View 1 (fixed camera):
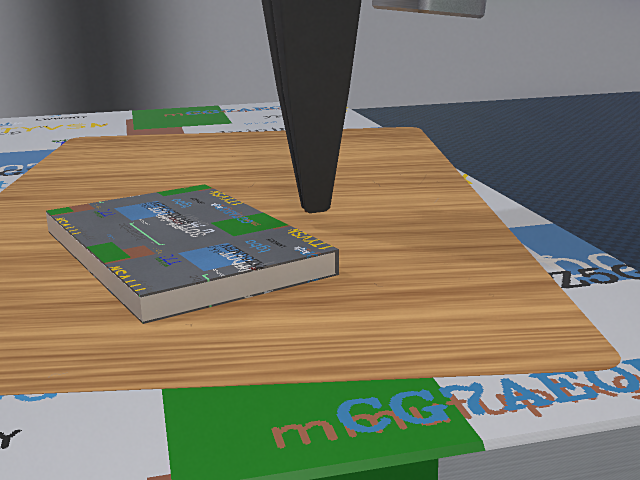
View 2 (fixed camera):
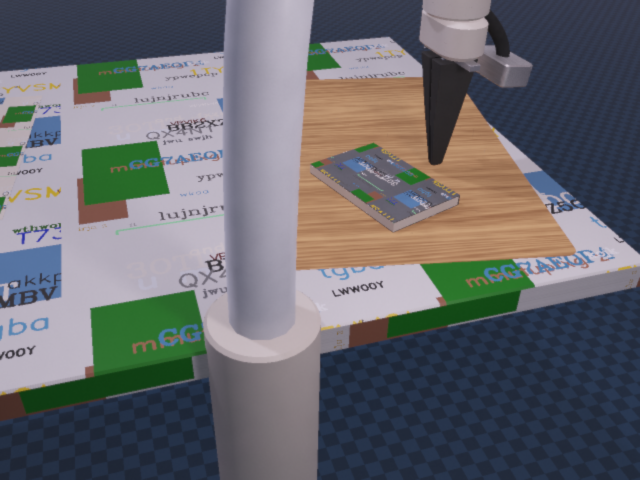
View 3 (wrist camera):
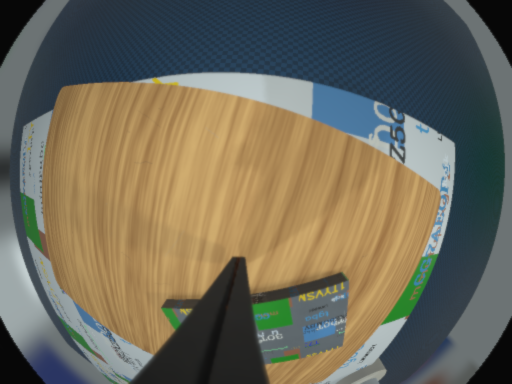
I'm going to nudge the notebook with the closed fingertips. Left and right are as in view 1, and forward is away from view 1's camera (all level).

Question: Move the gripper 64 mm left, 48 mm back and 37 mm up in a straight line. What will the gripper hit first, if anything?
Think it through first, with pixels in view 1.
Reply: Path of the gripper's tip: (315, 210) to (169, 164)
Height above the table: 8 mm to 45 mm
Nothing is in the way.
Answer: Nothing
